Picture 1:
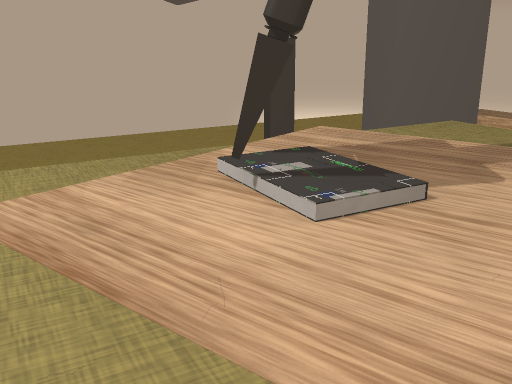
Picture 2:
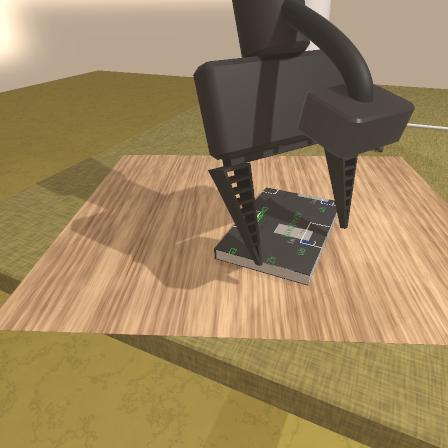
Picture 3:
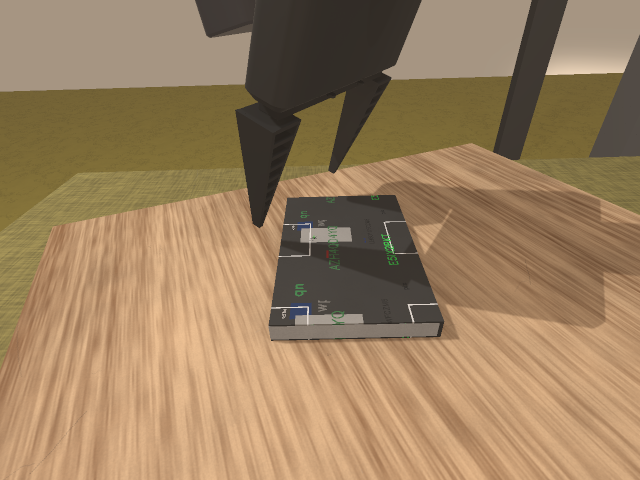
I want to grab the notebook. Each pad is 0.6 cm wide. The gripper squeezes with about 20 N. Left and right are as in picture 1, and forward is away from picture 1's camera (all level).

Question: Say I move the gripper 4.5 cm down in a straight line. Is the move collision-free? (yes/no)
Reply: no
